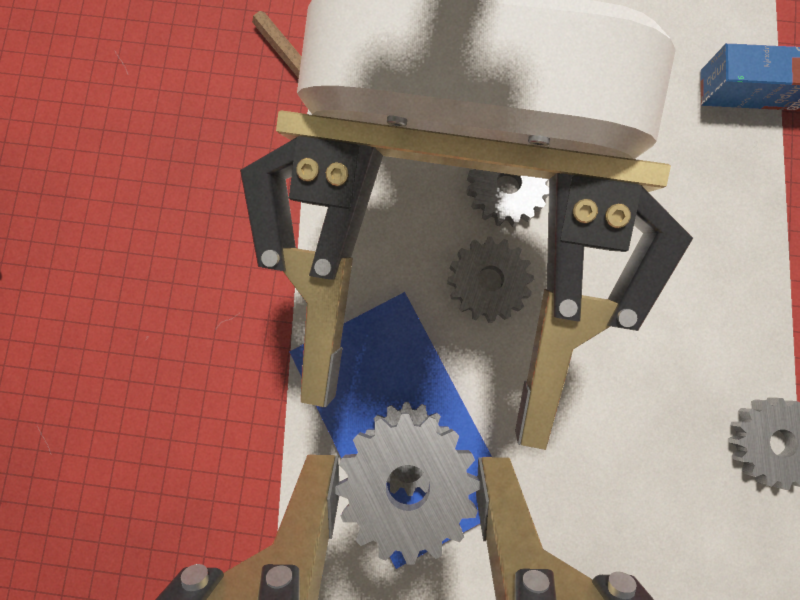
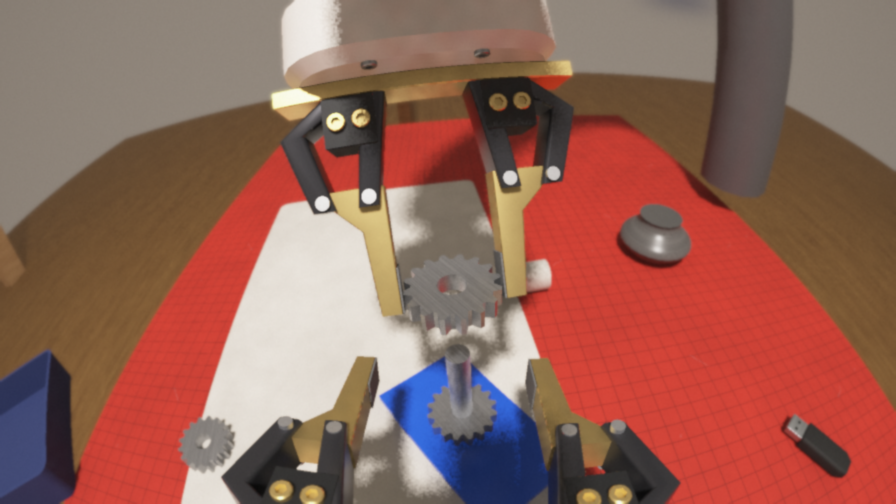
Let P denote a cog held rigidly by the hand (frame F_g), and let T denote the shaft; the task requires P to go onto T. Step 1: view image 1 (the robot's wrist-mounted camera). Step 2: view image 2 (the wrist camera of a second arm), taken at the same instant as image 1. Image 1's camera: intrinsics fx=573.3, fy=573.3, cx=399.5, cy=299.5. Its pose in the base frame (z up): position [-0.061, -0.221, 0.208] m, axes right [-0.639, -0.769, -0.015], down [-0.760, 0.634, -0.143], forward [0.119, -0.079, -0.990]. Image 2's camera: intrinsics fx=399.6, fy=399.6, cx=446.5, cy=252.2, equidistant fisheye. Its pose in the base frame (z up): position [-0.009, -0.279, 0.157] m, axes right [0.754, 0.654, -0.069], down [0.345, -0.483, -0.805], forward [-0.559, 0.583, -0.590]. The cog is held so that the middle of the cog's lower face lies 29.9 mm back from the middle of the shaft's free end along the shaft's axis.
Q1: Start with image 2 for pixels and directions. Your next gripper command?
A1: It's lined up and straight, so slide it straight on.
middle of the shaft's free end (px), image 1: [408, 465]
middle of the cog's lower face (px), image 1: [408, 482]
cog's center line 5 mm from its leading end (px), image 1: [407, 486]
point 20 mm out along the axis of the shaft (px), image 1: [408, 476]
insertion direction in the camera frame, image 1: [0.02, 0.14, 0.99]
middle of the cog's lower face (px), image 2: [453, 299]
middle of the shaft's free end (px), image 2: [457, 353]
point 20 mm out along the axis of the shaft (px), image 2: [454, 319]
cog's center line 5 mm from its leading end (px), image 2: [452, 288]
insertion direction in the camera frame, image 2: [0.07, 0.80, 0.59]
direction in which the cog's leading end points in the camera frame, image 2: [0.07, 0.80, 0.59]
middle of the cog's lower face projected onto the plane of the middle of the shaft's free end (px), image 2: [457, 353]
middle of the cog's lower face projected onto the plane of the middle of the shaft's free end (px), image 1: [408, 465]
